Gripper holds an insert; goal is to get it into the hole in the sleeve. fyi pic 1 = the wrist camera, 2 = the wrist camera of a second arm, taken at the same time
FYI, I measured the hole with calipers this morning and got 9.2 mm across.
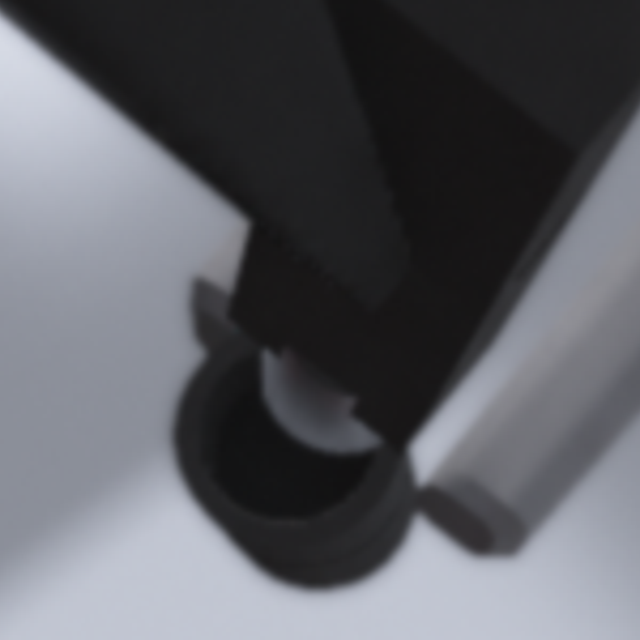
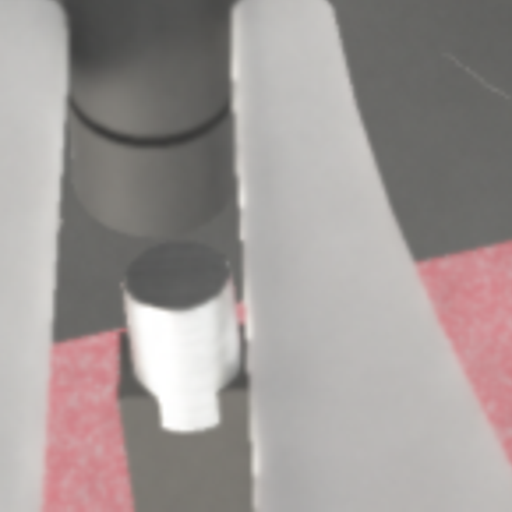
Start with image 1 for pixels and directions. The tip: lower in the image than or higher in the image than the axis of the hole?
higher
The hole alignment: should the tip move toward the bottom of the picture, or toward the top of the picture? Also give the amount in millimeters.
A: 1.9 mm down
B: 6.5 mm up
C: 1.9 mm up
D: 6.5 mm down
A
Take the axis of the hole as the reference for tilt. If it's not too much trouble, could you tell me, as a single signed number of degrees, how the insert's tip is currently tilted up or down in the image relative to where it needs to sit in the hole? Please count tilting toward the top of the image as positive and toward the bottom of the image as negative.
-5°
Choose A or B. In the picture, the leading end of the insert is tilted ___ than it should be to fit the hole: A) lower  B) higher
A
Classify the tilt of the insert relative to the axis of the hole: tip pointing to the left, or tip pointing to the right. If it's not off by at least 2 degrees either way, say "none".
left
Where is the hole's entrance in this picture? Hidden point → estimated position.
(287, 433)
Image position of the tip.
(342, 374)
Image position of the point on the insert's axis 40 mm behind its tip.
(465, 94)
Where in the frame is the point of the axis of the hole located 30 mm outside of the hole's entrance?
(229, 323)
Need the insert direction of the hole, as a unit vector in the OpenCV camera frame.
[-0.10, 0.19, 0.98]
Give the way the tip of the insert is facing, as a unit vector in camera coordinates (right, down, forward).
[-0.26, 0.26, 0.93]
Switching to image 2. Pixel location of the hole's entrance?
(155, 172)
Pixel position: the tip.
(176, 276)
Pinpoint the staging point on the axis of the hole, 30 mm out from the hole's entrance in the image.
(164, 431)
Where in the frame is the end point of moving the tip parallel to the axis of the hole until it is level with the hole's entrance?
(175, 209)
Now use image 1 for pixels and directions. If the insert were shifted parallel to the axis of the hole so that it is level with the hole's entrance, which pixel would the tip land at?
(351, 397)
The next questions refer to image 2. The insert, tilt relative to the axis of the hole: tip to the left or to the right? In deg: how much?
left, 5 degrees
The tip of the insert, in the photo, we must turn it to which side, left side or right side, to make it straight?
right
